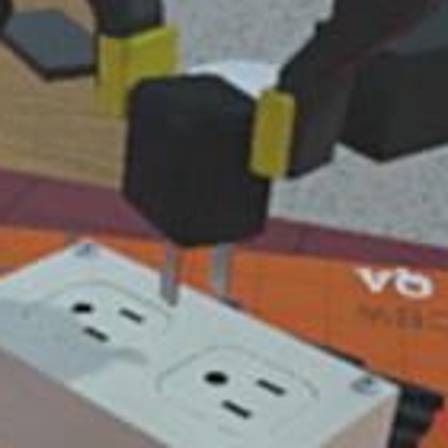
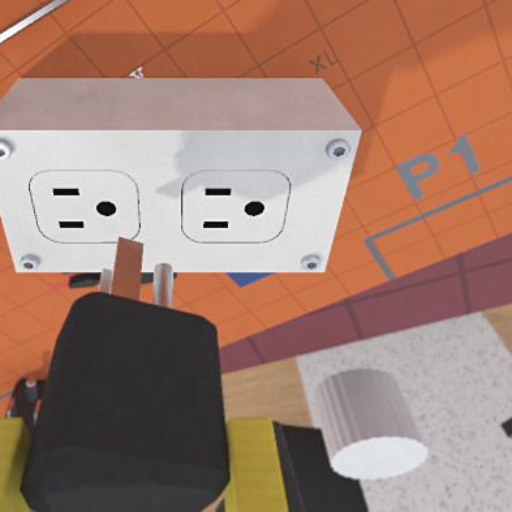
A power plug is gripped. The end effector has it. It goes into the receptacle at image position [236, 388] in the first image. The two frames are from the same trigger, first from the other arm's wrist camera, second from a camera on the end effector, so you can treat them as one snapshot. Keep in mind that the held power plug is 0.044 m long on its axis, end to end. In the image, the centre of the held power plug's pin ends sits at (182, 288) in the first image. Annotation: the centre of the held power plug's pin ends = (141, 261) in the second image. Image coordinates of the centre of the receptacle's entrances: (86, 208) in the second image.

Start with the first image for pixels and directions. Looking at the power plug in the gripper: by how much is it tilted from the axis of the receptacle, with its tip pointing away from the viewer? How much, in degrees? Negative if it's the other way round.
-2.0
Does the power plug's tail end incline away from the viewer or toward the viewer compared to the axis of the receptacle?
Away
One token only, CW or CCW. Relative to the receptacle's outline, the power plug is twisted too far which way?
CW
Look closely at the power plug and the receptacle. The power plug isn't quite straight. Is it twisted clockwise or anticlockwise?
clockwise
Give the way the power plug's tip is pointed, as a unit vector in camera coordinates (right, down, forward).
[-0.05, 0.81, 0.58]
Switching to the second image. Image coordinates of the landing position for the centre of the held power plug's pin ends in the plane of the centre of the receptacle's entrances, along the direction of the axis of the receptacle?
(146, 207)
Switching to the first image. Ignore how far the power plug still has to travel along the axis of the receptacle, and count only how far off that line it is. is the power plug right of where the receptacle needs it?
no
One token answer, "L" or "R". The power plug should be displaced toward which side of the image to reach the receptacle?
R
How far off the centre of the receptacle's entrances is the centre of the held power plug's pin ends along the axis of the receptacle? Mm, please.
19.0 mm
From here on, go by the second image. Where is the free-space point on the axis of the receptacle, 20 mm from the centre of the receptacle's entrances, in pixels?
(70, 266)
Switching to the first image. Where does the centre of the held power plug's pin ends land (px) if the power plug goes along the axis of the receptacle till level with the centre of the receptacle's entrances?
(176, 358)
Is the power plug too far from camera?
Yes
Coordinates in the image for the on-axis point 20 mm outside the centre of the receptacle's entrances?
(246, 313)
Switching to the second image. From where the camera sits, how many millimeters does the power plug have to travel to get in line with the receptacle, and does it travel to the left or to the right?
17.2 mm, to the left
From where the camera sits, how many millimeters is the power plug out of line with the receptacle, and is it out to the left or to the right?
17.2 mm, to the right
